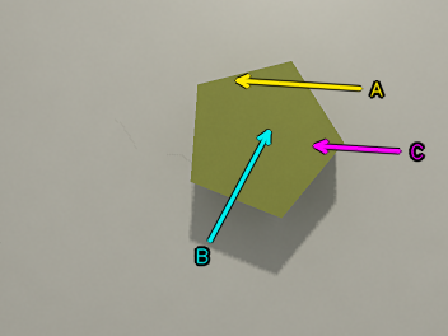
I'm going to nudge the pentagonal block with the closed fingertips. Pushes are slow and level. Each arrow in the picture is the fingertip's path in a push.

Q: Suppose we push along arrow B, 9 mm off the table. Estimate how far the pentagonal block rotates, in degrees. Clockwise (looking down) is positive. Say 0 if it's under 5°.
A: 0
